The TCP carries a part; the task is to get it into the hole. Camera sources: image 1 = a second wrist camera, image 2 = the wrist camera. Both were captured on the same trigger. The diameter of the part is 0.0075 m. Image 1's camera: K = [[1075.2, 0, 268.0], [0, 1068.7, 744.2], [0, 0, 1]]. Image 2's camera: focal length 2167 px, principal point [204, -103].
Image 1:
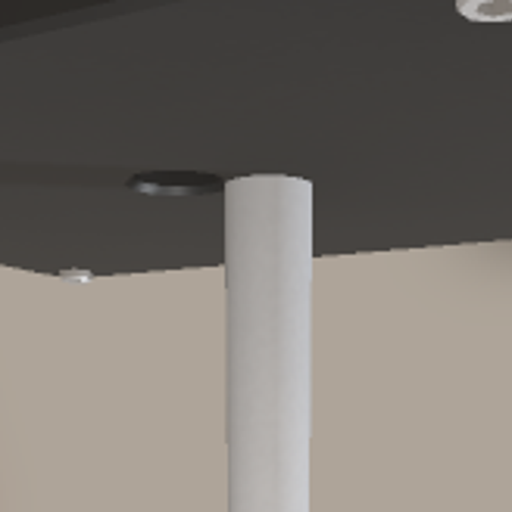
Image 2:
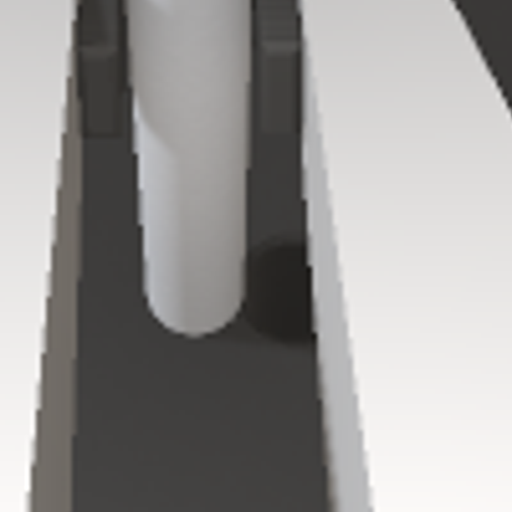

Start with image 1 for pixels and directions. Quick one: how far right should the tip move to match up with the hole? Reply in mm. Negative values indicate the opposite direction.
-8
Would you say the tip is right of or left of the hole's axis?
right
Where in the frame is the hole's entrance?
[177, 183]
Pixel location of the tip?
[268, 185]
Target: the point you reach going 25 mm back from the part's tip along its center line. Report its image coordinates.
[268, 483]
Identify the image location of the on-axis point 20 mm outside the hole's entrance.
[182, 425]
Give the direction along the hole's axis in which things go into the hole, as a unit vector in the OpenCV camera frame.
[0.00, -0.96, -0.27]
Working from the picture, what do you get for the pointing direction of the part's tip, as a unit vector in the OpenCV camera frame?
[0.00, -0.96, -0.27]
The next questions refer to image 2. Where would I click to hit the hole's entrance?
[295, 288]
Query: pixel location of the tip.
[195, 288]
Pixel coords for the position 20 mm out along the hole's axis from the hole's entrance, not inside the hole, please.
[303, 181]
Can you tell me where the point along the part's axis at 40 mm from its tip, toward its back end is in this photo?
[189, 48]
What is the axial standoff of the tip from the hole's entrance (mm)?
0 mm
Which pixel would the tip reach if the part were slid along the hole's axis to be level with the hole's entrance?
[195, 289]
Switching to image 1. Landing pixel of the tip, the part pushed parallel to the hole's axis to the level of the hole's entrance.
[268, 183]
